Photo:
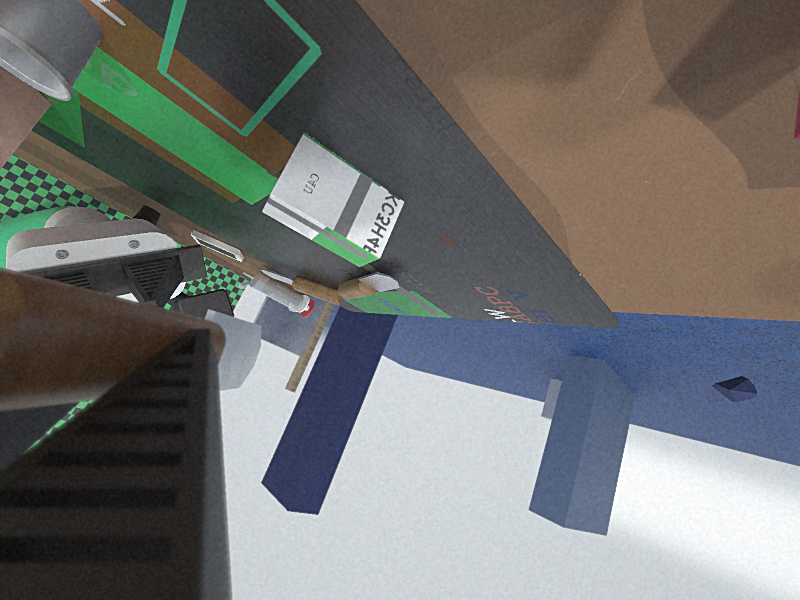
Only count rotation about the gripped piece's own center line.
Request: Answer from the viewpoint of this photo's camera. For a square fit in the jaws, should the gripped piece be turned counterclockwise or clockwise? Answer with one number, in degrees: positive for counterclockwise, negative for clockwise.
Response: 16
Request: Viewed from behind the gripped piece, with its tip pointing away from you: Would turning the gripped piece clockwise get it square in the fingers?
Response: No
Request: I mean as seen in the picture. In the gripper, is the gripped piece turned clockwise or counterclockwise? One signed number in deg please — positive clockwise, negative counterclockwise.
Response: 16
